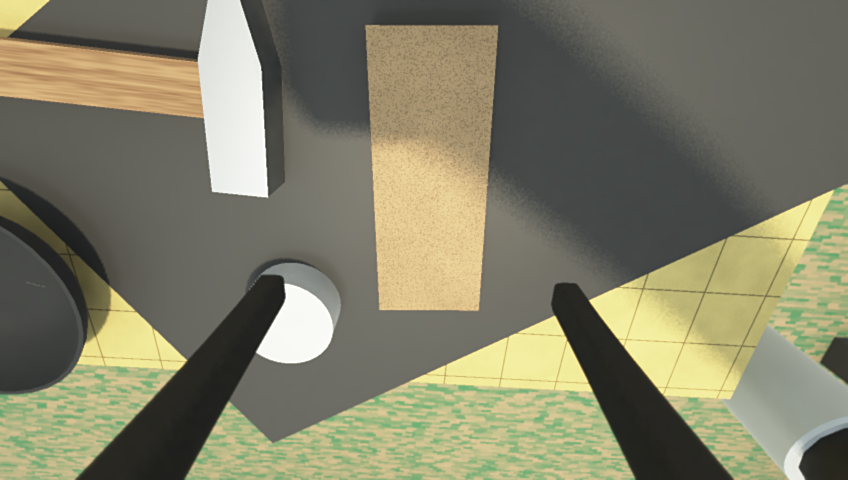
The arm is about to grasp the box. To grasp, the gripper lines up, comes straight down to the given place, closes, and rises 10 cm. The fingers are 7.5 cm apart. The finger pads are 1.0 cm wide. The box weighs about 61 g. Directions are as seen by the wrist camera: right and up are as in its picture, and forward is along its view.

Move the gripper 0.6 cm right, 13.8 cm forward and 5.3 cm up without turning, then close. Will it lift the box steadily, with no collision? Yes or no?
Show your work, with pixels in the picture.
Open fingertips: (371, 175) and (492, 179)
Their height above the table: 1.0 cm
Way in: clear.
The fingers overlap it by 1.0 cm from their tips.
Width at the pads: 6.7 cm
Once gripped, the pads press on it head-on.
Weight: about 61 g
Center of mass: (430, 183), 0.4 cm horizontally from the middle of where it's gripped
The pads can hold that.
Answer: Yes
